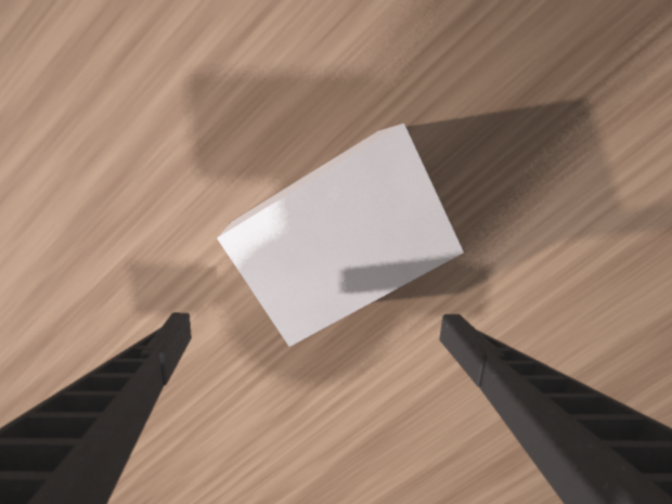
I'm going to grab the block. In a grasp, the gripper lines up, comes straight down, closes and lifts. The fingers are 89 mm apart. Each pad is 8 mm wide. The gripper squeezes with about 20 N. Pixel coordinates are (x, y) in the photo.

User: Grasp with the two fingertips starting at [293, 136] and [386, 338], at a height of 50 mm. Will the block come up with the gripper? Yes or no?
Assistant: No
